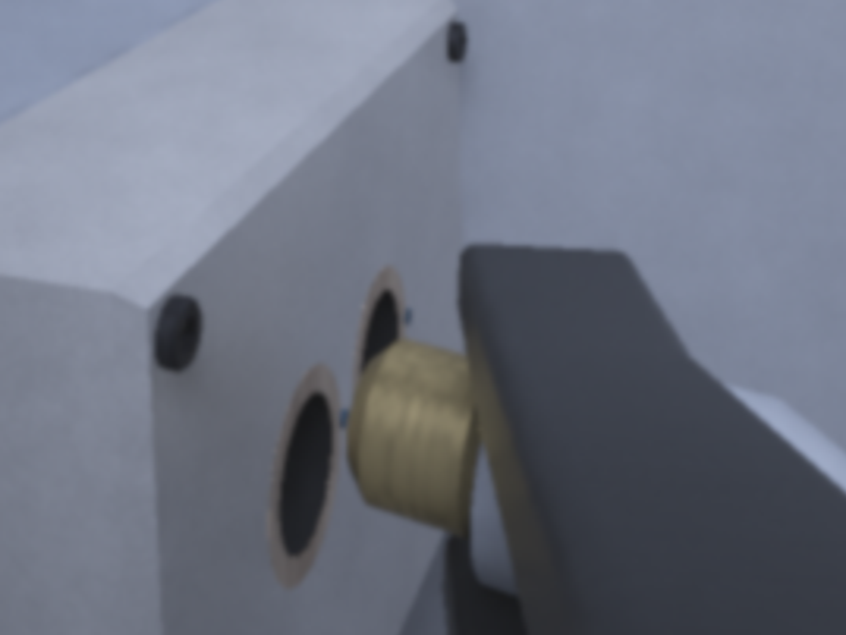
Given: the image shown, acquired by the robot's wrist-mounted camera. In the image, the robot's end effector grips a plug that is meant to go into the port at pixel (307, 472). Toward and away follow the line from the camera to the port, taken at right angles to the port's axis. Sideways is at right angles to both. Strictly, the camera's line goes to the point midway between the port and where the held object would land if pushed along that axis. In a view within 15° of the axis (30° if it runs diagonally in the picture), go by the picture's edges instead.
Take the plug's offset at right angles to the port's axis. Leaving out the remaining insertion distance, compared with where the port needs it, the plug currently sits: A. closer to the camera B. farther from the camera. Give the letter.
A
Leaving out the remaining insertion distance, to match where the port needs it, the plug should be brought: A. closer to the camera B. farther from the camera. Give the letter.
B
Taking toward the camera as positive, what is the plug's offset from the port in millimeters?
7.6 mm
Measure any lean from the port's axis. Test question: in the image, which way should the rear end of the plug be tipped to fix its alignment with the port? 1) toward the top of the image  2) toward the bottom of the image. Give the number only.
1
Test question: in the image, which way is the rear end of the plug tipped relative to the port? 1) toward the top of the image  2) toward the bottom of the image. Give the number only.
2
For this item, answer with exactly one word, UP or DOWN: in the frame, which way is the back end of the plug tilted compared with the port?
DOWN
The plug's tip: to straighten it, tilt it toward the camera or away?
Toward, by 2.6°.
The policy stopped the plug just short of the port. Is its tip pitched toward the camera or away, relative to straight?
Its tip is pitched away from the camera.
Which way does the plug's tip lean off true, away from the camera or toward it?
Away
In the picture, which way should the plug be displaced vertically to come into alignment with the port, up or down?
Down
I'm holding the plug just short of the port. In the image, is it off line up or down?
up
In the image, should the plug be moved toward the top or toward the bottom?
Bottom
